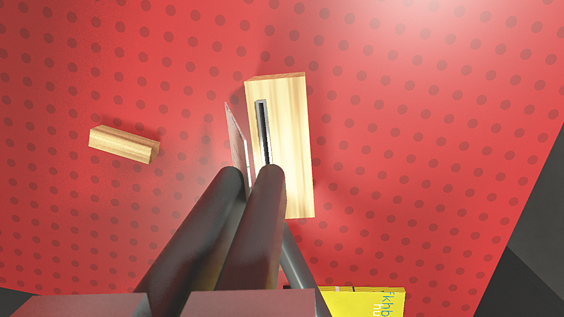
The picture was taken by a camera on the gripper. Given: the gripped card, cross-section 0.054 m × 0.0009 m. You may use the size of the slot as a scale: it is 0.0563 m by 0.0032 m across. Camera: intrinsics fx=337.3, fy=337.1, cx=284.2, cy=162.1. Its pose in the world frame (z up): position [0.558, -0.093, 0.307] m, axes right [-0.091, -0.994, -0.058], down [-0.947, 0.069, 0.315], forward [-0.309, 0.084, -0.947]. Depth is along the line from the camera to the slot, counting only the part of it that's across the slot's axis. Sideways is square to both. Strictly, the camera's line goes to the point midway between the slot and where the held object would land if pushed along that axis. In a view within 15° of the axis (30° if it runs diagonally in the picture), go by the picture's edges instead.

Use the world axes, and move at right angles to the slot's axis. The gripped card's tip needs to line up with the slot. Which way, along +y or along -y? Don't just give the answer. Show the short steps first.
Move right ≈ 18.7 mm, along [-0.60, -0.80, 0.00]
Move farther from the camera ≈ -5.8 mm, along [-0.80, 0.60, 0.00]
y: 18.7 × -0.8 + -5.8 × 0.6 = -18.4 mm
So: -y
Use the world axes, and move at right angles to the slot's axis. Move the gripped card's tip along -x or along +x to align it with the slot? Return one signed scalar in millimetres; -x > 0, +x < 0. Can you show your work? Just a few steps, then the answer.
Move right ≈ 18.7 mm, along [-0.60, -0.80, 0.00]
Move farther from the camera ≈ -5.8 mm, along [-0.80, 0.60, 0.00]
x: 18.7 × -0.6 + -5.8 × -0.8 = -6.6 mm
So: 6.6
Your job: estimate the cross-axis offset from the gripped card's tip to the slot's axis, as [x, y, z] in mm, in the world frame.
[-6.5, -18.5, 0.0]
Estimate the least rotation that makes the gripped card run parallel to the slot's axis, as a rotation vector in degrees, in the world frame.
[-17, 3, 0]
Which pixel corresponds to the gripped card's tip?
(231, 145)
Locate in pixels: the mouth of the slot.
(265, 144)
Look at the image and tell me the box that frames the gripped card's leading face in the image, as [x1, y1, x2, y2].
[224, 104, 236, 182]
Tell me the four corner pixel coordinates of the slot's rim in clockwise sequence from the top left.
(258, 103), (263, 102), (272, 182), (267, 182)
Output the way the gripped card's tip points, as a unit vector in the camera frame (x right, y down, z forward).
[-0.25, -0.33, 0.91]
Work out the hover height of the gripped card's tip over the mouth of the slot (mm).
21.5 mm
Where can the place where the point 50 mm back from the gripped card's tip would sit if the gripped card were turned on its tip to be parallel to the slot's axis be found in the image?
(209, 172)
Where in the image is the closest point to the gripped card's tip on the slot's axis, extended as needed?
(261, 153)
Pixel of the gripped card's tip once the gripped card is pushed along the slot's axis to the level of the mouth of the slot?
(237, 136)
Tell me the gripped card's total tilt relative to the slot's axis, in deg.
18 degrees
